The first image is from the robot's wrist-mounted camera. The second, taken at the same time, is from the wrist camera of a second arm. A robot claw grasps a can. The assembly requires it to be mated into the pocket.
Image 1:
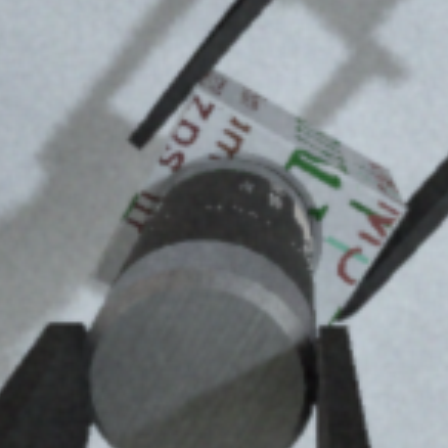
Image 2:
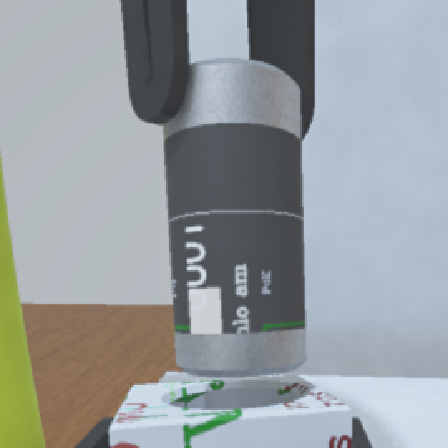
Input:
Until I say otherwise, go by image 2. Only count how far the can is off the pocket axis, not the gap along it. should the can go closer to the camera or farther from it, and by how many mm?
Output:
farther from the camera, 3 mm
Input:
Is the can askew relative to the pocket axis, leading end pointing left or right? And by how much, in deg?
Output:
0°
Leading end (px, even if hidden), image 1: [231, 234]
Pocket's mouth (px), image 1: [233, 239]
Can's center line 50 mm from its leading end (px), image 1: [209, 330]
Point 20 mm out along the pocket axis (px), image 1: [227, 270]
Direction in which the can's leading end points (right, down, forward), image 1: [0.02, -0.30, 0.95]
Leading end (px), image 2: [242, 368]
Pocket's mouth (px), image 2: [236, 392]
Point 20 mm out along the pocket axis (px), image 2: [233, 318]
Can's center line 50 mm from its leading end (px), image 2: [234, 170]
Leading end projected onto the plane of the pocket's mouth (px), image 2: [243, 394]
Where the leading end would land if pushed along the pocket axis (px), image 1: [233, 225]
